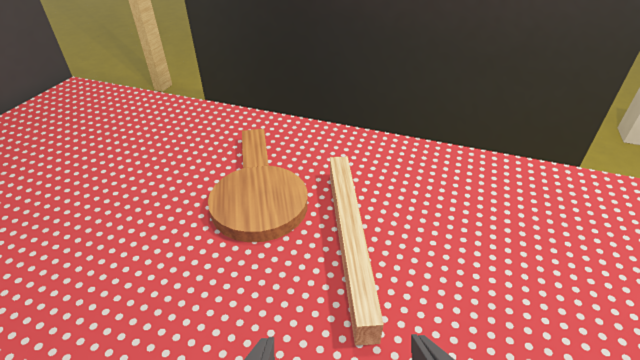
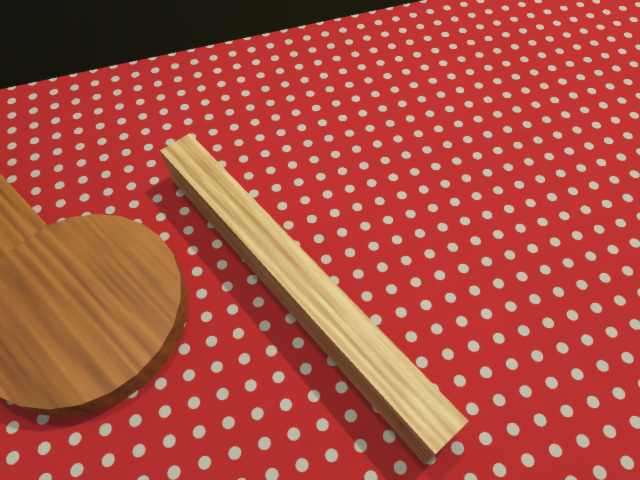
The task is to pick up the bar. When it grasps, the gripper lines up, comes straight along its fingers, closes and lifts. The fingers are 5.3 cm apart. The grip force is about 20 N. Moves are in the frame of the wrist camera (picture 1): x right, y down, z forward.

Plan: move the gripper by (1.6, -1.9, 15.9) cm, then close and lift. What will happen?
The fingers miss it, and close on air.

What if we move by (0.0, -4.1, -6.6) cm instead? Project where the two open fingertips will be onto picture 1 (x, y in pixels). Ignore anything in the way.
(241, 293) and (476, 289)

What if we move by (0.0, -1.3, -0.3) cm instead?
(273, 320) and (411, 317)

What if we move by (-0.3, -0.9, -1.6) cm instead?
(261, 343) and (413, 340)

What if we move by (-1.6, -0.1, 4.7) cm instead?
(253, 309) and (358, 307)

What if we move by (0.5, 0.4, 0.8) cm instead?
(290, 351) and (419, 348)
